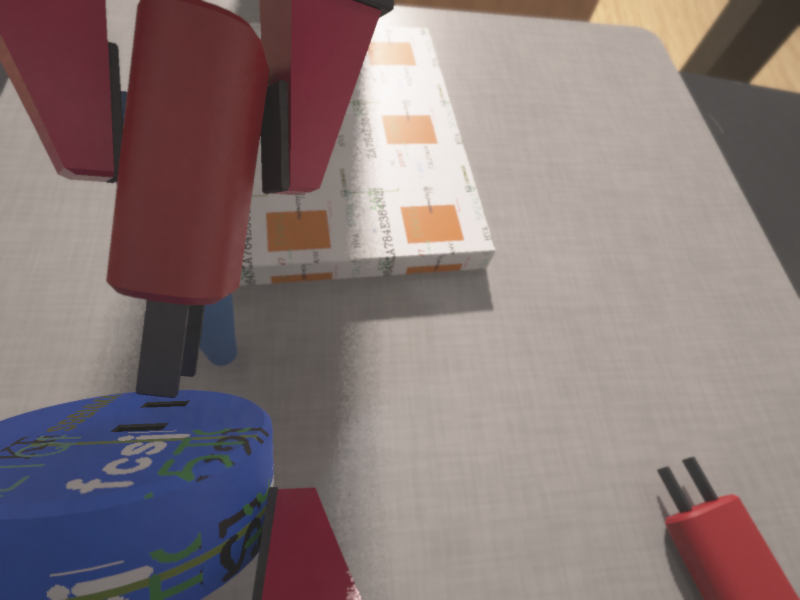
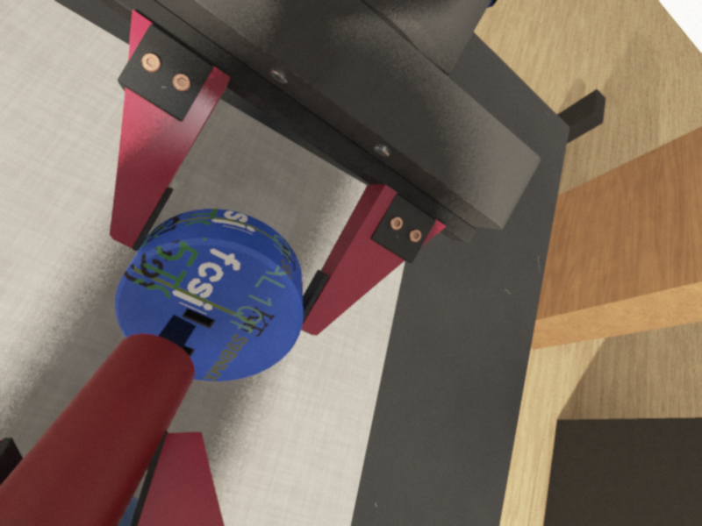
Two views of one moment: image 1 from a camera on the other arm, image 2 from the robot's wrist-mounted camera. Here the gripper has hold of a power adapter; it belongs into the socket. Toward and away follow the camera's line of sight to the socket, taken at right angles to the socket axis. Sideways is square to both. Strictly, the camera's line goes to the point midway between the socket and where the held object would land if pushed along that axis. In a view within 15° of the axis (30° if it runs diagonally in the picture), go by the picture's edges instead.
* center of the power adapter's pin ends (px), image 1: (167, 384)
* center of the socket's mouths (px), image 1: (153, 414)
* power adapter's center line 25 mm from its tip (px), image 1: (185, 246)
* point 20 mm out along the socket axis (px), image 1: (147, 307)
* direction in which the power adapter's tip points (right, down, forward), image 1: [-0.17, 0.98, 0.10]
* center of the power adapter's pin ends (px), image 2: (174, 338)
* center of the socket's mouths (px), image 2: (188, 333)
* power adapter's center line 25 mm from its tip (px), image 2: (129, 407)
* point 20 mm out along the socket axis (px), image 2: (171, 388)
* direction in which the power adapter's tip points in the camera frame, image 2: [0.03, -0.44, 0.90]
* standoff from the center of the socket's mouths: 6.3 mm
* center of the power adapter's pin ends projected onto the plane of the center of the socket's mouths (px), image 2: (180, 322)
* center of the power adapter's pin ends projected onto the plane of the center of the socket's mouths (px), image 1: (169, 418)
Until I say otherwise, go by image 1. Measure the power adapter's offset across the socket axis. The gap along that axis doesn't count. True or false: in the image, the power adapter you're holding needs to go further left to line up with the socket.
True
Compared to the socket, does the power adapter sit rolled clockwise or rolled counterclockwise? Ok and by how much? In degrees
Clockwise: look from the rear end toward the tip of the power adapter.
3° counterclockwise
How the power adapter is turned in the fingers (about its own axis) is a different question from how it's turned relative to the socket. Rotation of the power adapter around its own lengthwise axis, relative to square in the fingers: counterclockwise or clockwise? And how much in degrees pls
30° clockwise
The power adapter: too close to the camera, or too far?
Too close
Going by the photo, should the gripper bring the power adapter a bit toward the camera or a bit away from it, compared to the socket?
A bit away from the camera, 3.5 mm.
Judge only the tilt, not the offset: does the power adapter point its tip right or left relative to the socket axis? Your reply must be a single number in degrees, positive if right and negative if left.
-9
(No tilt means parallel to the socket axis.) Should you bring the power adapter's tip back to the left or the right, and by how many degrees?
The right, 9°
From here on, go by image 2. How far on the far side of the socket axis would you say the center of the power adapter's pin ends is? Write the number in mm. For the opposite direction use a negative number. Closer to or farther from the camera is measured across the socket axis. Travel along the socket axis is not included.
-3.1
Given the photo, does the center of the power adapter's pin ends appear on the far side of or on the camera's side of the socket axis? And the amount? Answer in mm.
3.1 mm to the camera's side
